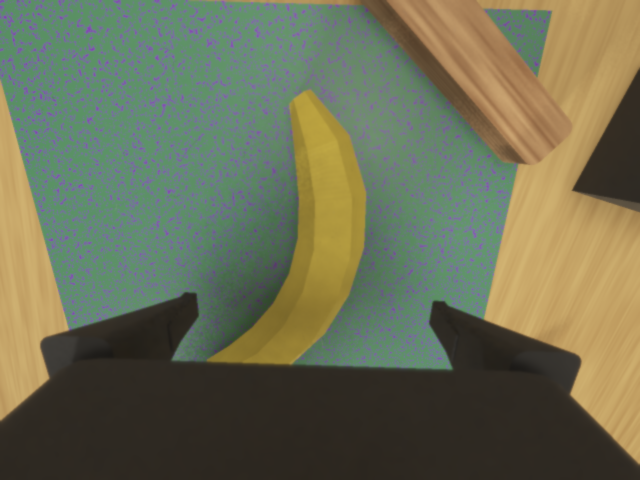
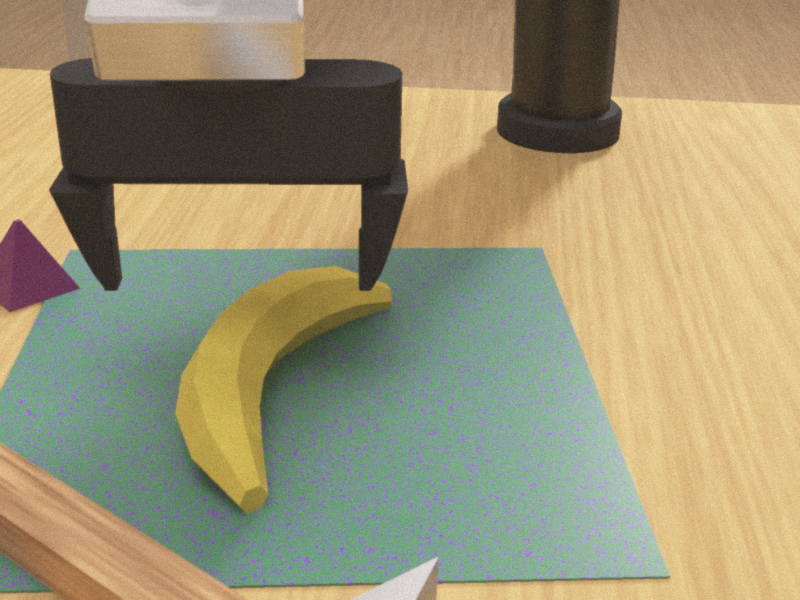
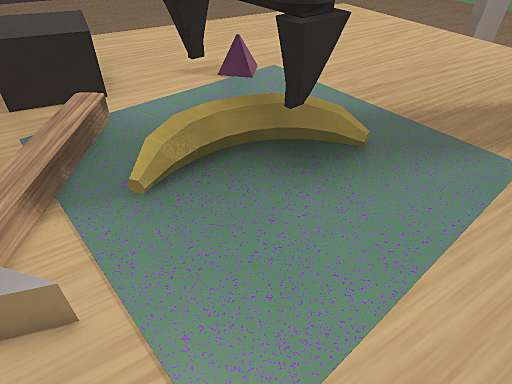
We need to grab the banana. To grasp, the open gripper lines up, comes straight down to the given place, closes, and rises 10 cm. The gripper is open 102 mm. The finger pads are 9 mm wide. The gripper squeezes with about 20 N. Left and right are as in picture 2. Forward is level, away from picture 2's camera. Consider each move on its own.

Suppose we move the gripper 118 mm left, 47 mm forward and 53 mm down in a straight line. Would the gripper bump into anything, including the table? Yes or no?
Yes

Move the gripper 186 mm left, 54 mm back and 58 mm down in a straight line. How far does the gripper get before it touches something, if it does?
About 66 mm

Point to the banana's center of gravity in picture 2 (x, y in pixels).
[261, 353]
